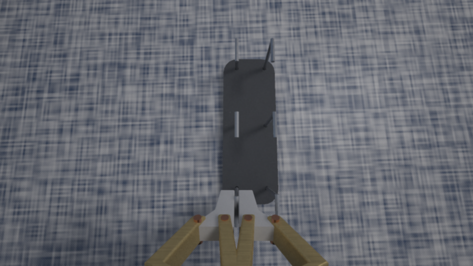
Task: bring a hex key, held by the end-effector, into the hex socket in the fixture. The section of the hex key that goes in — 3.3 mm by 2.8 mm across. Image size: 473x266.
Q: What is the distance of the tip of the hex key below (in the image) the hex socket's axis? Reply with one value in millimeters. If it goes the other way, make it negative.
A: -0.1
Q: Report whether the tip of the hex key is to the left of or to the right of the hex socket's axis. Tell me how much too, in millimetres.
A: 0.0 mm
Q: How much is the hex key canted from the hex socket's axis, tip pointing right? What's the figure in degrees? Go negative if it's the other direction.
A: 0
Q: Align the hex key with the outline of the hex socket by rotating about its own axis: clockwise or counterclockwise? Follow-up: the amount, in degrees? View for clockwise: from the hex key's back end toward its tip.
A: Hard to tell from this view: probably between 54° clockwise and 12° counterclockwise. A closer look or another angle would help.
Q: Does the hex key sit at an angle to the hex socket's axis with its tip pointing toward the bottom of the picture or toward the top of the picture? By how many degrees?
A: 0°
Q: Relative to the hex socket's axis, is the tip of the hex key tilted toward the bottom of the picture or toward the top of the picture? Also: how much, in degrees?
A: 0°
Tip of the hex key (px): [236, 188]
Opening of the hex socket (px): [236, 188]
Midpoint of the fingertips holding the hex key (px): [236, 196]
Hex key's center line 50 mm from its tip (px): [236, 198]
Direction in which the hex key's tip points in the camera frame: [0.01, 0.15, 0.99]
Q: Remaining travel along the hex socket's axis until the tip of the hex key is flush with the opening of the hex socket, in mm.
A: Can't tell exactly when looking along the axis: roughly 0 to 19 mm. A look from the side would help.
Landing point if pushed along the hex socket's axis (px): [236, 188]
